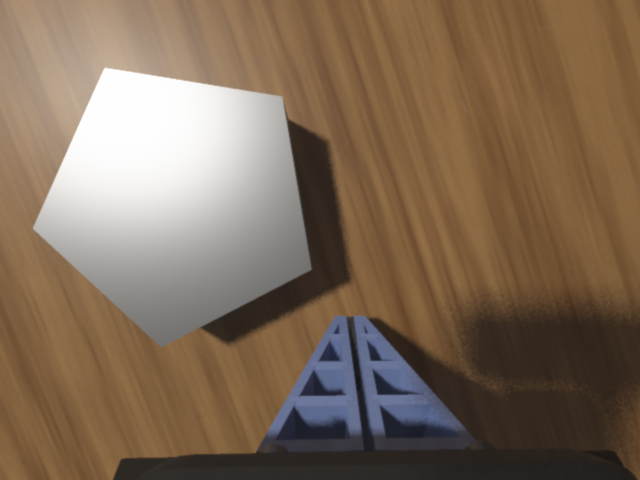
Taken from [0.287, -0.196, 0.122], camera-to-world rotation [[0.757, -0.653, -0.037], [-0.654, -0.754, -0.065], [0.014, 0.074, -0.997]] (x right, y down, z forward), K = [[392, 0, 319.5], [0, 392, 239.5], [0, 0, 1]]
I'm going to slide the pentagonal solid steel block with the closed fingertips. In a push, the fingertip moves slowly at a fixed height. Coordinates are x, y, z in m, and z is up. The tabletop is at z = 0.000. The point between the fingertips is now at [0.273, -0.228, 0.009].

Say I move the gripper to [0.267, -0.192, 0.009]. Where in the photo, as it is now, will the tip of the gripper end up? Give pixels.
[251, 245]

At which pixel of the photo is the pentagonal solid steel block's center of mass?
[193, 204]

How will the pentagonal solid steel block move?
It slides along with almost no turn.
